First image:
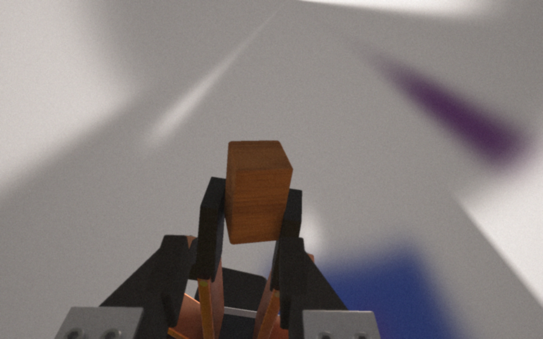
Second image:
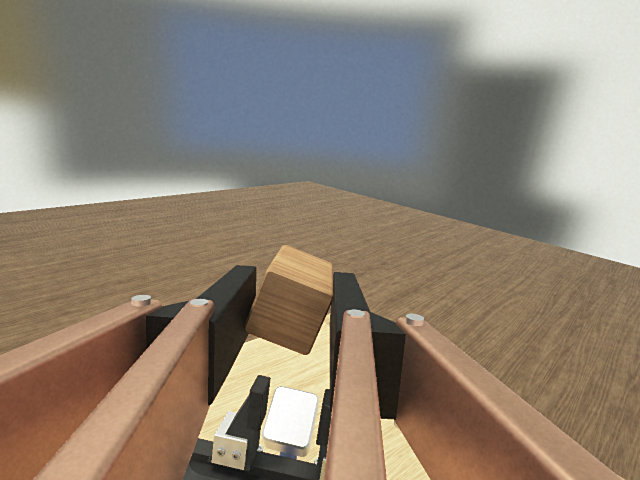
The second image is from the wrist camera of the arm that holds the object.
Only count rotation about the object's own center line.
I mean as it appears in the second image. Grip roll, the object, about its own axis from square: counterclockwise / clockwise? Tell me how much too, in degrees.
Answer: clockwise, 18°

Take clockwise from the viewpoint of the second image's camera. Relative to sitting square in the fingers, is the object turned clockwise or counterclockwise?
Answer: clockwise

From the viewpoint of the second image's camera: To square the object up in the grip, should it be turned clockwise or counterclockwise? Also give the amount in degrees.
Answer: counterclockwise, 18°

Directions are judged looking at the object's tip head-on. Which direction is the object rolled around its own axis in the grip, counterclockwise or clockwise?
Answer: counterclockwise

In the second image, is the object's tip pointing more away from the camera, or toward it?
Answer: away
